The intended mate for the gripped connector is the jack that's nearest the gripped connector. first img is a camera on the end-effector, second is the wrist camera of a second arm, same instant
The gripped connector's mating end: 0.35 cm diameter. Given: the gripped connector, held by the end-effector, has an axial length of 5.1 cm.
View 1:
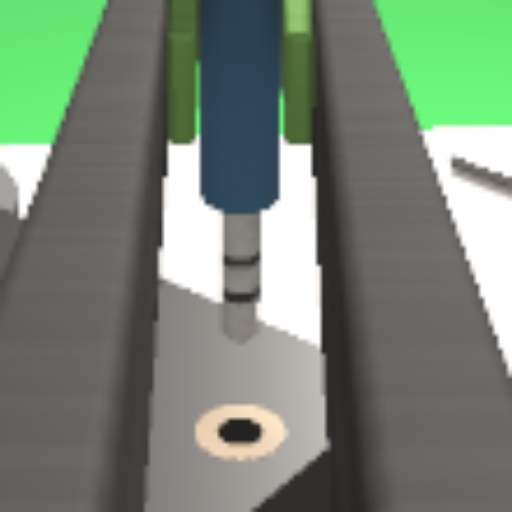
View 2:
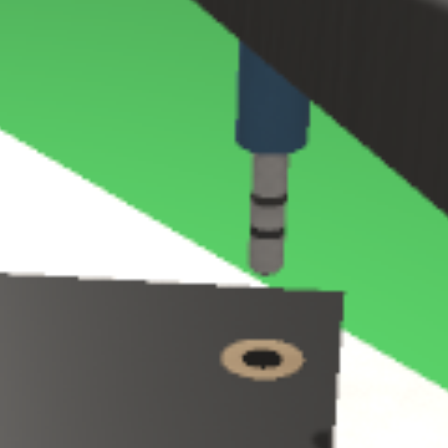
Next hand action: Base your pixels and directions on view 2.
It's lined up and straight, so guide it straight in.
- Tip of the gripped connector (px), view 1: (240, 334)
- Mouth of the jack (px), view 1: (240, 432)
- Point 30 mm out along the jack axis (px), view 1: (241, 135)
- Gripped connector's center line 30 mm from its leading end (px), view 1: (240, 29)
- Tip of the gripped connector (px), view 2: (265, 270)
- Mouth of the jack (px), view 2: (262, 359)
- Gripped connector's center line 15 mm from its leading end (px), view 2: (272, 130)
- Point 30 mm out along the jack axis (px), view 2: (276, 82)
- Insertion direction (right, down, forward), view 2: [0.03, 0.82, 0.57]
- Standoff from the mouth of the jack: 10.1 mm
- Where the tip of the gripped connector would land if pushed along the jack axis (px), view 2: (260, 358)
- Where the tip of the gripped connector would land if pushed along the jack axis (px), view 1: (239, 430)
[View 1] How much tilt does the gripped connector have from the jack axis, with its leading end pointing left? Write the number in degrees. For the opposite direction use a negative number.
-0.2
